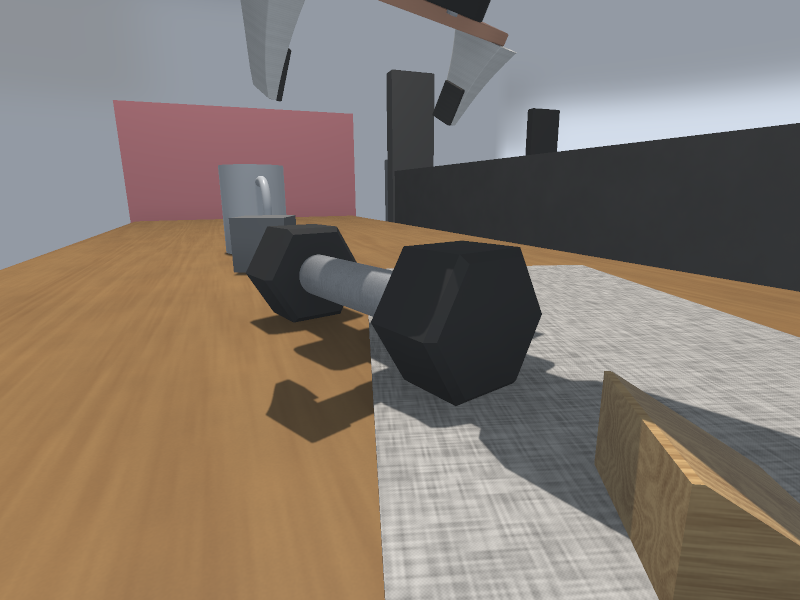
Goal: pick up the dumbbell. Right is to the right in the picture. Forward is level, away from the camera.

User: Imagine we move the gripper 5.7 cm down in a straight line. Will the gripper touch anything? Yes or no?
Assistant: No
